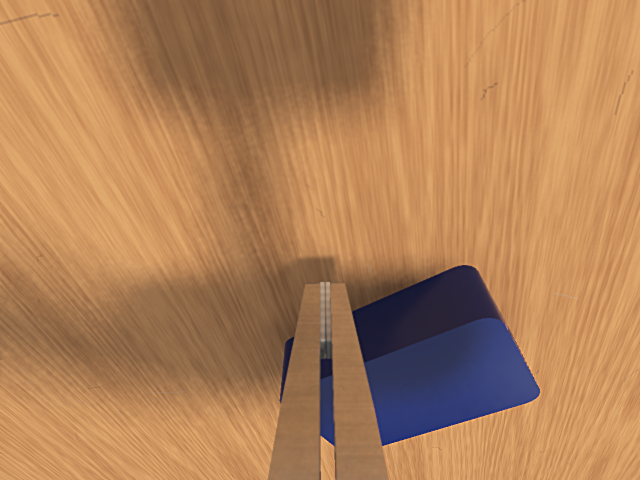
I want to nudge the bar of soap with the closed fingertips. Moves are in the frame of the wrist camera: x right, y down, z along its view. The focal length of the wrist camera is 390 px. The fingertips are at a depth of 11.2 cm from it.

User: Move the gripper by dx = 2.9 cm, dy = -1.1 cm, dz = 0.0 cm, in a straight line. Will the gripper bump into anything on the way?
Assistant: No.

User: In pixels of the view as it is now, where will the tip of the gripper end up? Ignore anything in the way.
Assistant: (426, 250)
